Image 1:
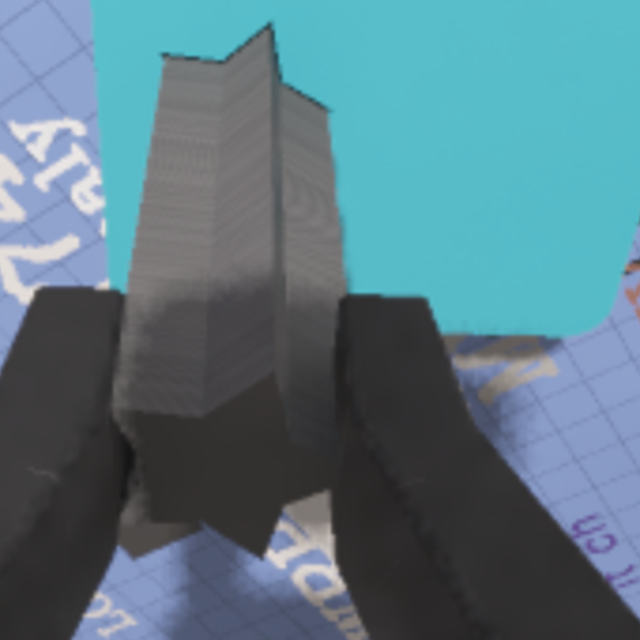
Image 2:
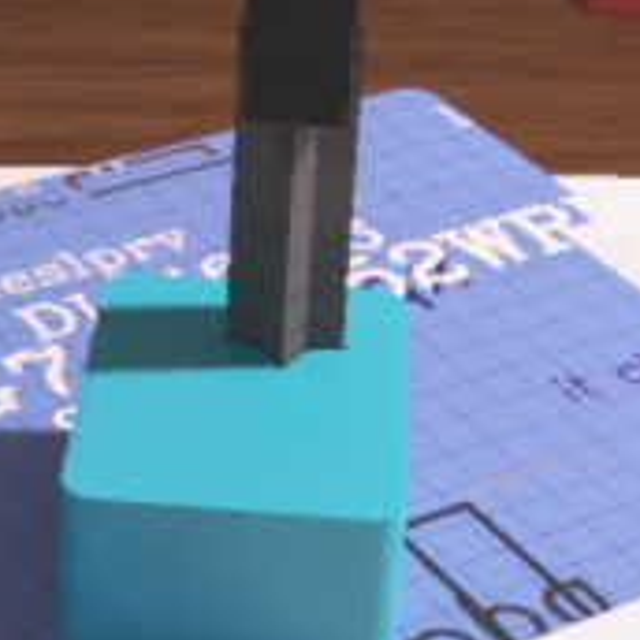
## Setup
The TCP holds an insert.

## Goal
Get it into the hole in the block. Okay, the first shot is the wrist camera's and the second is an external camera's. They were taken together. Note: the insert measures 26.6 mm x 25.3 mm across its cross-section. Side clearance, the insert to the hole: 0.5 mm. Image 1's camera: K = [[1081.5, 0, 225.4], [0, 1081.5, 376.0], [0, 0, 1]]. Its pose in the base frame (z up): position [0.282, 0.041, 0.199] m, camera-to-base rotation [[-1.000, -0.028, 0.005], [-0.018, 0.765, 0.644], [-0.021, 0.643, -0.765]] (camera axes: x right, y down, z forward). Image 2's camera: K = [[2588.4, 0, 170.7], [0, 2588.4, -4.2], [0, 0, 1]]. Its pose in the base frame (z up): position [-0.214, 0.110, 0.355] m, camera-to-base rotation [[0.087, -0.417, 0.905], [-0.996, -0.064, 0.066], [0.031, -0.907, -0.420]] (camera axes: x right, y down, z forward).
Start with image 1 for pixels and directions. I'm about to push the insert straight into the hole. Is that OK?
Yes. It's lined up and straight, so guide it straight in.

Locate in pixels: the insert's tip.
(237, 109)

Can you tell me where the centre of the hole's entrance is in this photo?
(237, 108)

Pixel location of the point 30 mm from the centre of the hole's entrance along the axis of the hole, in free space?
(235, 210)

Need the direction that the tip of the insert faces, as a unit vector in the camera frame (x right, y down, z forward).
[0.02, -0.64, 0.77]

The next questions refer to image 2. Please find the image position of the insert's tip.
(284, 332)

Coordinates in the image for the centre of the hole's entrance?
(284, 333)

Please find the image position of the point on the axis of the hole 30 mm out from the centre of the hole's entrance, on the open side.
(291, 216)

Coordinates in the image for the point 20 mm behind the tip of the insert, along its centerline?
(289, 255)

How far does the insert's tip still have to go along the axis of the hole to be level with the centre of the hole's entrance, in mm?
0 mm

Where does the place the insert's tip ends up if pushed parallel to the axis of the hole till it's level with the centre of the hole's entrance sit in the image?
(284, 333)

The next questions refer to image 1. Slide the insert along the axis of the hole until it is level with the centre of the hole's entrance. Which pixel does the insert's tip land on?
(237, 108)
